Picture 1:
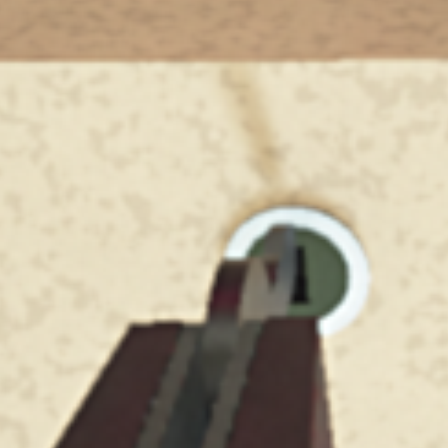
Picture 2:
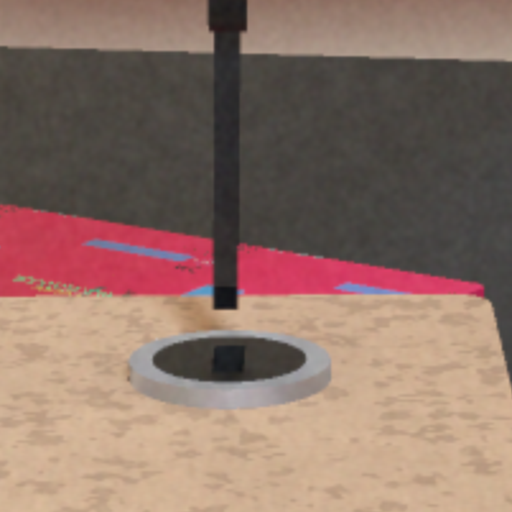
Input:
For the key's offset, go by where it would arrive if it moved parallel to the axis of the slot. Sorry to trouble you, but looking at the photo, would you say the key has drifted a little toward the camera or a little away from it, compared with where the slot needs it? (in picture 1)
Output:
toward
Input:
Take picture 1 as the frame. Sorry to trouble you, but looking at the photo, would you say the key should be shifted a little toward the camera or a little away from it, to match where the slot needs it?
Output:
away
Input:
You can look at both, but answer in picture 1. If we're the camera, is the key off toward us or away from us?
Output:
toward us
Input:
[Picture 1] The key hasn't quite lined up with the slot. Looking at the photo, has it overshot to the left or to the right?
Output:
It has overshot to the left.
